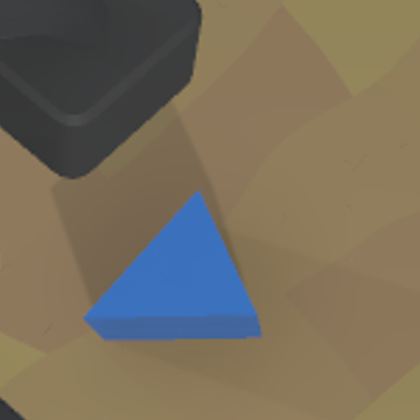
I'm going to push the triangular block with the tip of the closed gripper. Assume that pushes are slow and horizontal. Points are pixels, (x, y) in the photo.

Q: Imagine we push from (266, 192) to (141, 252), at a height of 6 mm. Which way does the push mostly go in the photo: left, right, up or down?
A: left

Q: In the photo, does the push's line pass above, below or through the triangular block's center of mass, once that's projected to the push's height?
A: Above it

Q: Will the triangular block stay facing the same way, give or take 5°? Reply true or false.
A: false
